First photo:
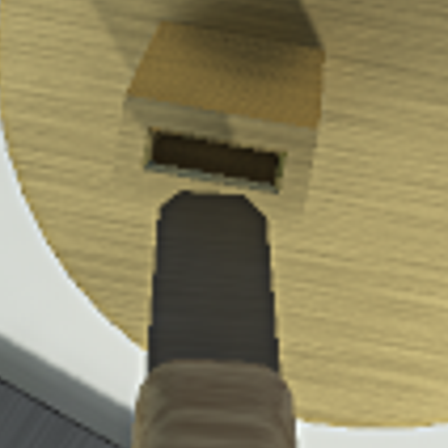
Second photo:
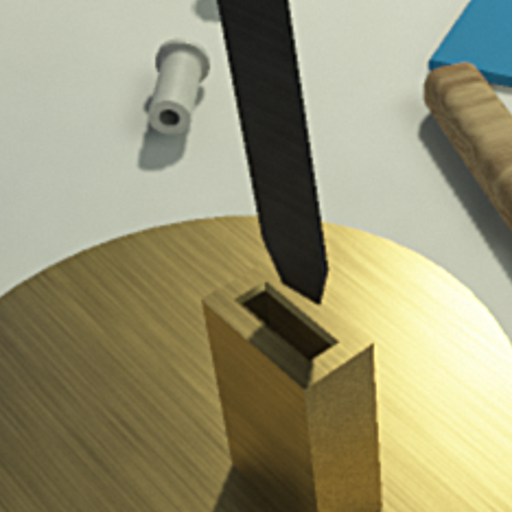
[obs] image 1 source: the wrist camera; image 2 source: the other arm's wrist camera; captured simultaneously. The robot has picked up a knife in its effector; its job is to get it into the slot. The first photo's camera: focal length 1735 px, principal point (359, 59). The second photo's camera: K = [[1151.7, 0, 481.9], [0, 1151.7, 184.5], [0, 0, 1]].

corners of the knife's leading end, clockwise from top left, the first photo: (180, 190), (244, 195), (243, 200), (180, 195)
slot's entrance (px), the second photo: (285, 320)
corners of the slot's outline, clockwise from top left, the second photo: (241, 299), (264, 285), (332, 342), (308, 357)
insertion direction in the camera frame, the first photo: [0.00, -0.25, 0.97]
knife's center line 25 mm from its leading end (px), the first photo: (212, 268)
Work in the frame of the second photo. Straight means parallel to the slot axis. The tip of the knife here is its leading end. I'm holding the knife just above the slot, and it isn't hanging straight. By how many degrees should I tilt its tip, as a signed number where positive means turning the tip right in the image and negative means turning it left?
-2.5°
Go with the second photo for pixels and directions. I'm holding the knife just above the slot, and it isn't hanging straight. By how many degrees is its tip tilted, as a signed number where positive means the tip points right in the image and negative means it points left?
2.5°
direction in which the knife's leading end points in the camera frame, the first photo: [-0.08, -0.27, 0.96]
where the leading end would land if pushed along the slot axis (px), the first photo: (213, 188)
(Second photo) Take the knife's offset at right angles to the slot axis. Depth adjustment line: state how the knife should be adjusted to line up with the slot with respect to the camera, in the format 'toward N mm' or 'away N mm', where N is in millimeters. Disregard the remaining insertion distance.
toward 3 mm
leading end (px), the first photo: (212, 195)
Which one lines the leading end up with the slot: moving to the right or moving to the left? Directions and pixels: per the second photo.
left
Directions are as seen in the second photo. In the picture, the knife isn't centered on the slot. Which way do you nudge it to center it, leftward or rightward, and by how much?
Leftward, 3 mm
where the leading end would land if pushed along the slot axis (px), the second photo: (302, 305)
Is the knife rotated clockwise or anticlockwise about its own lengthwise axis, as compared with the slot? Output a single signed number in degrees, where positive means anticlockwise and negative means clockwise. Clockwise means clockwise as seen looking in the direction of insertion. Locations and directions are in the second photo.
4.2
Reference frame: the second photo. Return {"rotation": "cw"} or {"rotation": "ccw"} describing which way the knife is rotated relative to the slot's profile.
{"rotation": "ccw"}
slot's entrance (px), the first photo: (213, 160)
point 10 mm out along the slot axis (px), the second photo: (280, 274)
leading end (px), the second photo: (301, 293)
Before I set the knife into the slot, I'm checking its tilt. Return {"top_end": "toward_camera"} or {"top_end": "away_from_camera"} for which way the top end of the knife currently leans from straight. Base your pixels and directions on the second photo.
{"top_end": "away_from_camera"}
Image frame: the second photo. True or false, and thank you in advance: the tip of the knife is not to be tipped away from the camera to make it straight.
False
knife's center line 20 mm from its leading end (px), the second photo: (283, 190)
